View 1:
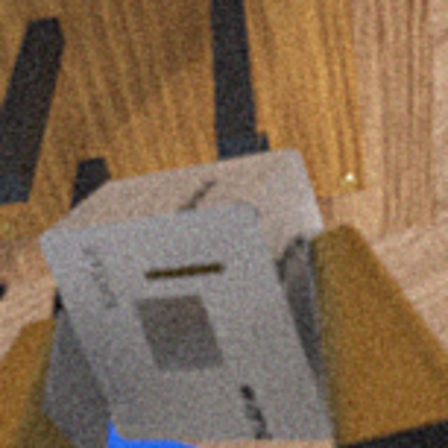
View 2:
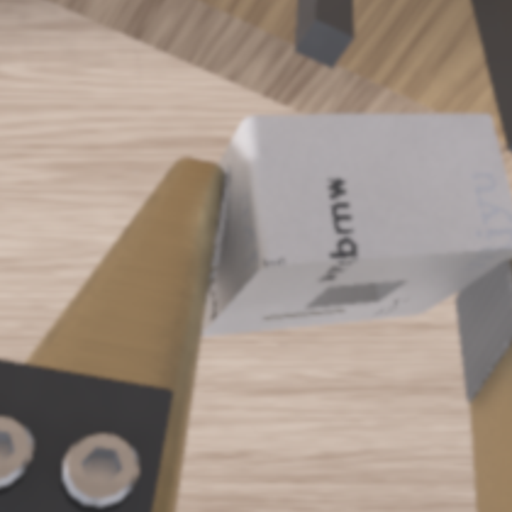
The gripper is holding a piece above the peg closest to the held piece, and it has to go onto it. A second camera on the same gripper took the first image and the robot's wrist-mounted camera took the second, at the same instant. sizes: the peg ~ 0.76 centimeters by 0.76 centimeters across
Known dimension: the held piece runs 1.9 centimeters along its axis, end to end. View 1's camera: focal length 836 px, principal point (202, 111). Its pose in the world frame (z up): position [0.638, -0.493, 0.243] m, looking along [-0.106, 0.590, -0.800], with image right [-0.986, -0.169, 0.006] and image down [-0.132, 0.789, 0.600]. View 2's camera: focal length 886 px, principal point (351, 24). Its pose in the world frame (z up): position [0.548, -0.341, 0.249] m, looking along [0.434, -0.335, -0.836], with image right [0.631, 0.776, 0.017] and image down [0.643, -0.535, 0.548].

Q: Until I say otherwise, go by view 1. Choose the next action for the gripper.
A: Swing the piece's rear end 23° to the right and 17° away from the viewer, pivoting on its leading end. Twist it 13° clockwise, as seen from its rear end. Move the piece 2 mm to the right. Then push it straight on.

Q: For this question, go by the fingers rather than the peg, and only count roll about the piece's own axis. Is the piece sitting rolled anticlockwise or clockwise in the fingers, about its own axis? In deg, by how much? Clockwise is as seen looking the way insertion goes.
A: 4° clockwise
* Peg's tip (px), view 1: (238, 155)
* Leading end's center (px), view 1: (230, 267)
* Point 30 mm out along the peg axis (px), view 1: (246, 279)
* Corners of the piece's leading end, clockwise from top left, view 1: (102, 182), (298, 145), (367, 358), (172, 368)
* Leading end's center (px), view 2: (333, 164)
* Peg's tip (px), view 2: (324, 44)
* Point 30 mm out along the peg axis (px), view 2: (322, 164)
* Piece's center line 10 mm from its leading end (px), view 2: (344, 231)
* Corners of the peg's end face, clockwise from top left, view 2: (315, 19), (354, 38), (332, 69), (294, 51)
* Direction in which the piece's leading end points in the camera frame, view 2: [-0.16, -0.86, 0.48]
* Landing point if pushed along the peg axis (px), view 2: (333, 54)
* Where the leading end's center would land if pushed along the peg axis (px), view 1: (225, 154)

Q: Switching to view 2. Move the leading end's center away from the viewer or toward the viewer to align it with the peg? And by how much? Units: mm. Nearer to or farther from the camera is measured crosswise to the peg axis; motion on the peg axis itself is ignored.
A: 2 mm toward

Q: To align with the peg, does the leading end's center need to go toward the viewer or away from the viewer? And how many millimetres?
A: 2 mm toward
